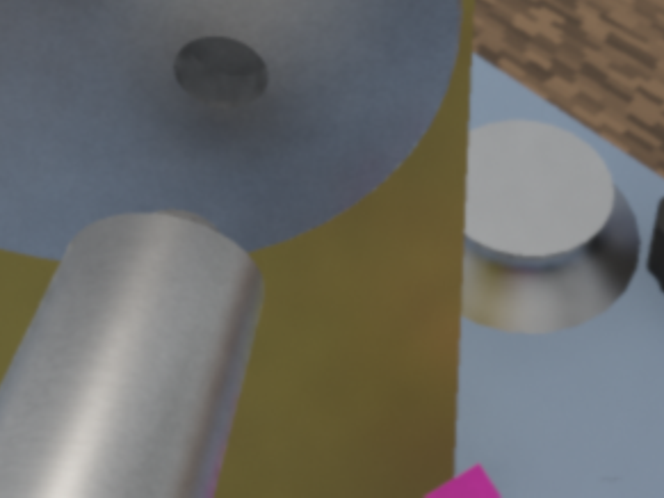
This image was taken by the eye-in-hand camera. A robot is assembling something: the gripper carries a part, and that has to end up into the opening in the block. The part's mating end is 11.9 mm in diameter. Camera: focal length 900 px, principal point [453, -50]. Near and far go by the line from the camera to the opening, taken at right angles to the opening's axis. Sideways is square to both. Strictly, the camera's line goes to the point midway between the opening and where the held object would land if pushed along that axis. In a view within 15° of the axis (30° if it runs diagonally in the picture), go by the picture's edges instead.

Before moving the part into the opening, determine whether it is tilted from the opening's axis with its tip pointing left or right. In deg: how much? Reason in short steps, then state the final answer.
Tip at [181, 237]
30 mm back along its center line: [98, 464]
If it were straight, that would be at [110, 463]
The difference has a component of 11.7 px left
At about 9.49 px/mm, that's 11.7 / 9.49 = 1.2 mm
Its rear end leans asin(1.2 / 30) = 2° that way, so its tip points right
Answer: 2° right
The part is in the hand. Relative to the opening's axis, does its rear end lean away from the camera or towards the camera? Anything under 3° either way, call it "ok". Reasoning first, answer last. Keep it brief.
If it were straight, the part would be seen about 53° from end-on
It's seen about 54° from end-on
Its rear end leans 54 - 53 = 1° away from the camera, so its tip points towards the camera
Answer: ok
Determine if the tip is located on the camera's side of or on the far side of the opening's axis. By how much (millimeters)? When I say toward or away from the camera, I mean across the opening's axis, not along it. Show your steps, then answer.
Tip at [181, 237], opening at [221, 73]
Gap along the axis ≈ 11.1 mm
Pushed straight in, it lands at [200, 175]
Its miss has a component of 104.6 px away from the camera
Scale that way ≈ 5.12 px/mm
Offset = 104.6 / 5.12 = 20.4 mm
Answer: 20.4 mm to the far side
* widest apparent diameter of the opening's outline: 95 px
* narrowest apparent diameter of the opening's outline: 70 px
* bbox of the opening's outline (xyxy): [173, 36, 268, 107]
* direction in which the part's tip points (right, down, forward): [0.05, -0.56, 0.83]
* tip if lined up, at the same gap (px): [201, 132]
